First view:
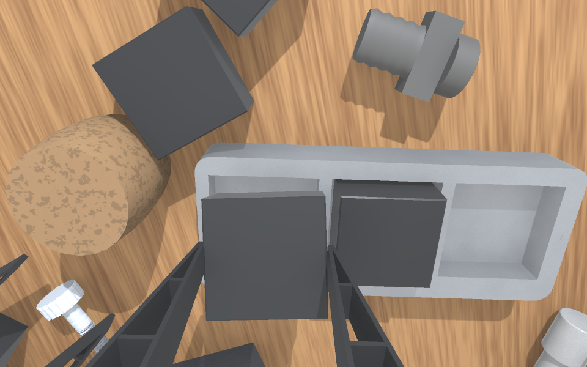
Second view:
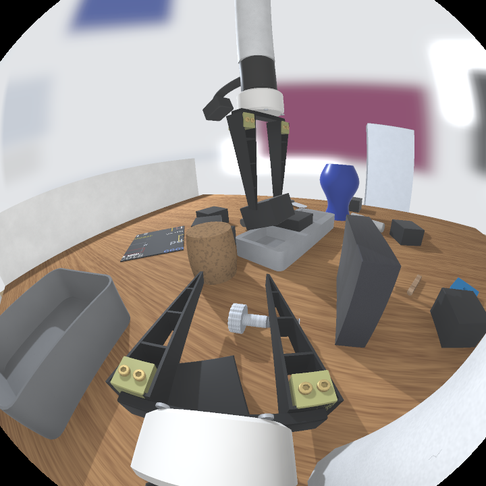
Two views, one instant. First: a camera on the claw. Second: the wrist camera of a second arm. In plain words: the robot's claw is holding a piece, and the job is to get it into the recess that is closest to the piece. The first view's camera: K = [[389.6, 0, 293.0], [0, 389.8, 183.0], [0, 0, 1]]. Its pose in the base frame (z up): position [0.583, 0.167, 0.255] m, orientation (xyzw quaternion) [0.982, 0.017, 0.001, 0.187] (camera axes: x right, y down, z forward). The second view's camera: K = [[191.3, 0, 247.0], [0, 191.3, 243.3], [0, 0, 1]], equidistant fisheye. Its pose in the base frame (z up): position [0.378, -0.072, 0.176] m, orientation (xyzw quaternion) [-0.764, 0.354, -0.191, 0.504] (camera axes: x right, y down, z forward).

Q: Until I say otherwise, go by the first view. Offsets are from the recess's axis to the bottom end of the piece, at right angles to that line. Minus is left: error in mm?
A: 5 mm
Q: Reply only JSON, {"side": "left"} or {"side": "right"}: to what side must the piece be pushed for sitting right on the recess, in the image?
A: {"side": "left"}
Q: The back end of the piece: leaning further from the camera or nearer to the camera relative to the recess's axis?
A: nearer
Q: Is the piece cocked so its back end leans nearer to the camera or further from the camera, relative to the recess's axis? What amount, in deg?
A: 18.3 deg nearer
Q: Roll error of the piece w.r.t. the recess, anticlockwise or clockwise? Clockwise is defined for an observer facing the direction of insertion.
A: anticlockwise
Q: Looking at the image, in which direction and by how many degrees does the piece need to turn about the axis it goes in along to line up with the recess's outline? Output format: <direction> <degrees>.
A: clockwise 3.7
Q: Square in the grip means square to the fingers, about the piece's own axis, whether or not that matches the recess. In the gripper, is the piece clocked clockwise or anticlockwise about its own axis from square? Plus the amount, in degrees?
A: 3.4 deg anticlockwise
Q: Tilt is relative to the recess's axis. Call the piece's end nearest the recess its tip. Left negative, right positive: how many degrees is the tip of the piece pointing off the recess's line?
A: 3.9°
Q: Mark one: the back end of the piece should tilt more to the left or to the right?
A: right
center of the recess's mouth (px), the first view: (263,226)
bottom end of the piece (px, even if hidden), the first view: (271,243)
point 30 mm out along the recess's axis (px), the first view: (258,258)
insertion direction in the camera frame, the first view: [0.00, -0.37, 0.93]
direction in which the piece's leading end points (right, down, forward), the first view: [0.03, -0.05, 1.00]
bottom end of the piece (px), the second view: (271,222)
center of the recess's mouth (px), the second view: (269,235)
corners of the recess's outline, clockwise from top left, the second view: (241,237), (266,226), (297,233), (274,247)
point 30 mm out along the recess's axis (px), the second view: (269,214)
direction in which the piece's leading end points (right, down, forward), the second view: [0.32, 0.92, 0.21]
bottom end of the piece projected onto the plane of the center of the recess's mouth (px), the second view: (271,234)
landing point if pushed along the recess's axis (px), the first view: (273,226)
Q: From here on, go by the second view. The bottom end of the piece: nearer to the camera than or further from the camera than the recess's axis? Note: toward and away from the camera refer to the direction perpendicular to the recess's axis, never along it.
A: further
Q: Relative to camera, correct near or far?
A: Near
